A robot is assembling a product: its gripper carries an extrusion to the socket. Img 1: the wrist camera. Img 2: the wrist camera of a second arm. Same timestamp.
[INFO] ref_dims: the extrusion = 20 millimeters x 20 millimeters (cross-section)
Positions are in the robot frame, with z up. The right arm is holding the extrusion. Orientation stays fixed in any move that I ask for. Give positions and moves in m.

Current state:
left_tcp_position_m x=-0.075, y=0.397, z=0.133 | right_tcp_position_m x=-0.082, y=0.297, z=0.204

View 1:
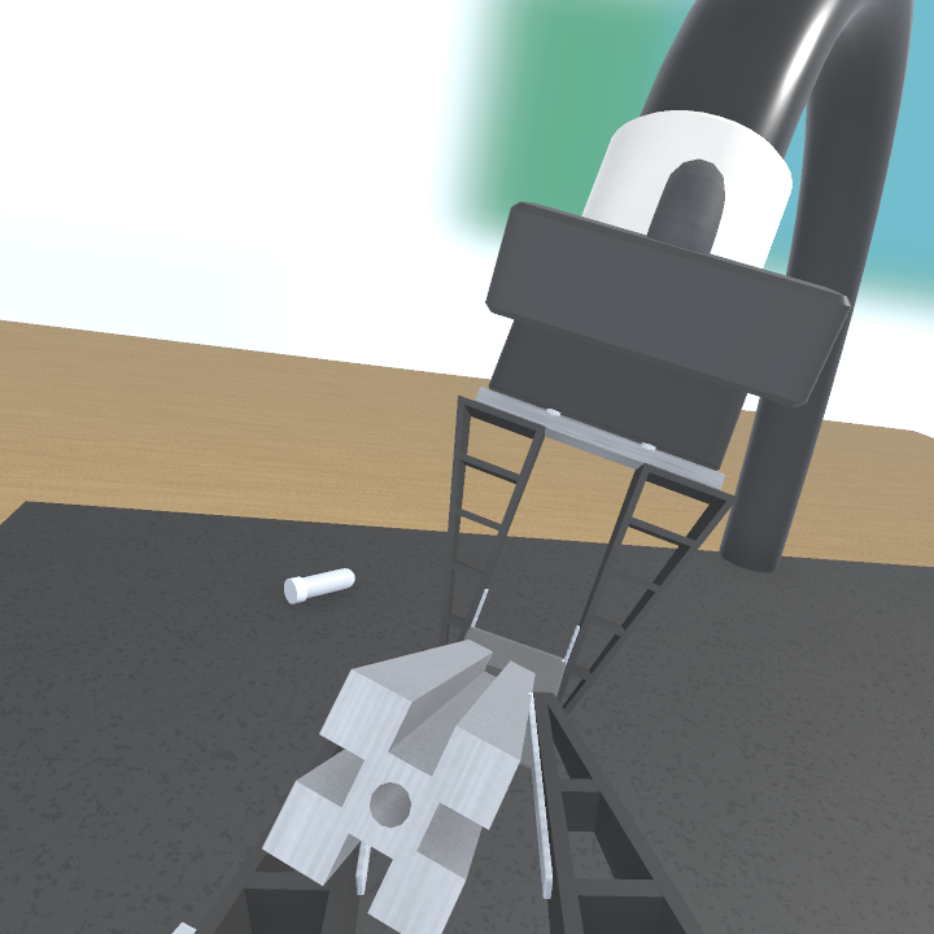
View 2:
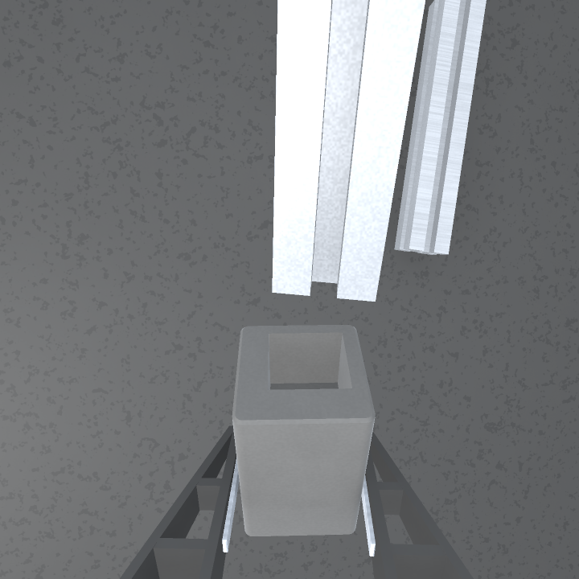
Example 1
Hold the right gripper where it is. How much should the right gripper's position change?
x=0.000, y=0.000, z=0.000
